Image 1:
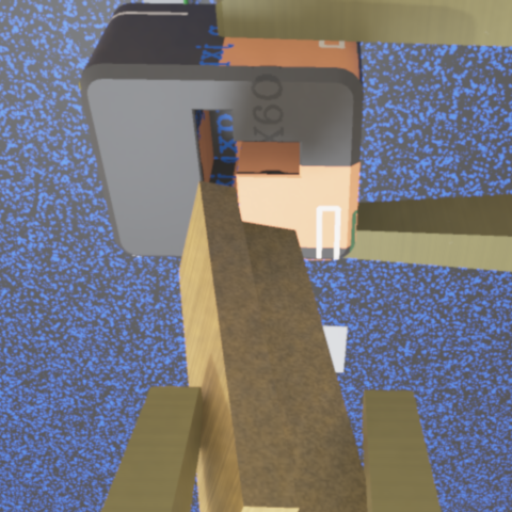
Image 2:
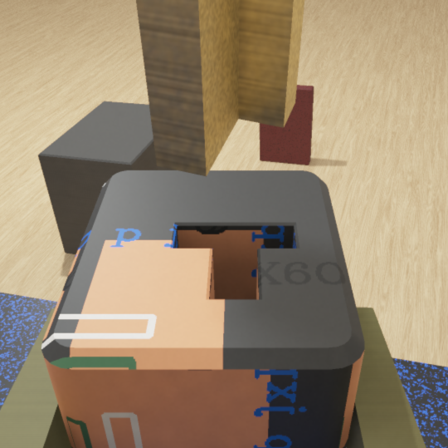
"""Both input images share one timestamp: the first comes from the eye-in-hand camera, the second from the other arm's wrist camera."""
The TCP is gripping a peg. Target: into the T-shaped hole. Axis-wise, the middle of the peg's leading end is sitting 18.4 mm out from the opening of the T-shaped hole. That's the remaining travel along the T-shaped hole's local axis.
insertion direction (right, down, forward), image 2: [0.00, 0.77, 0.64]

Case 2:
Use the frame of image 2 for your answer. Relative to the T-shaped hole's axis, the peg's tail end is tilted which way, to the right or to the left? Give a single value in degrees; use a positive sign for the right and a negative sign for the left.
0
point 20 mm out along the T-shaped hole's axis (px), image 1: (239, 226)
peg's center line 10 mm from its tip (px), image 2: (204, 44)

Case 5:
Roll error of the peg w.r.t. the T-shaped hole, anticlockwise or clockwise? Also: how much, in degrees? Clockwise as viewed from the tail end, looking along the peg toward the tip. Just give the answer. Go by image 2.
clockwise, 17°

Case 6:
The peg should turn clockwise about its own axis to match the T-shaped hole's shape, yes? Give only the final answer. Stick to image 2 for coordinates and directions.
no
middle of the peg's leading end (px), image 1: (241, 236)
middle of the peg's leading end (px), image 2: (207, 127)
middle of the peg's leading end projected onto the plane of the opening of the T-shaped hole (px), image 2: (212, 256)
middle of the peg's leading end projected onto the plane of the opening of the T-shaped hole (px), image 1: (249, 174)
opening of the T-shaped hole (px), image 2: (234, 257)

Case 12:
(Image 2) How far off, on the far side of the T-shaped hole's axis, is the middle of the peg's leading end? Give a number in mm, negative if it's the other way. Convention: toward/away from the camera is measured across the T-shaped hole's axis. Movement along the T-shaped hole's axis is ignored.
0.3

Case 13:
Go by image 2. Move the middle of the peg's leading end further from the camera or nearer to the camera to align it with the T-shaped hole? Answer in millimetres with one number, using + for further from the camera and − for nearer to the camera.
-0.3

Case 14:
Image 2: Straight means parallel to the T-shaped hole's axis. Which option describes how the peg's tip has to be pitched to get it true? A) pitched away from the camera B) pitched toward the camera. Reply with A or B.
B

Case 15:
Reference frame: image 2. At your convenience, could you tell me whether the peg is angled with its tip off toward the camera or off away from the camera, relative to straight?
Away
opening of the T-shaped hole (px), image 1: (249, 159)
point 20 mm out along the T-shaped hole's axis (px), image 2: (233, 115)
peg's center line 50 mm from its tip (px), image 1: (288, 487)
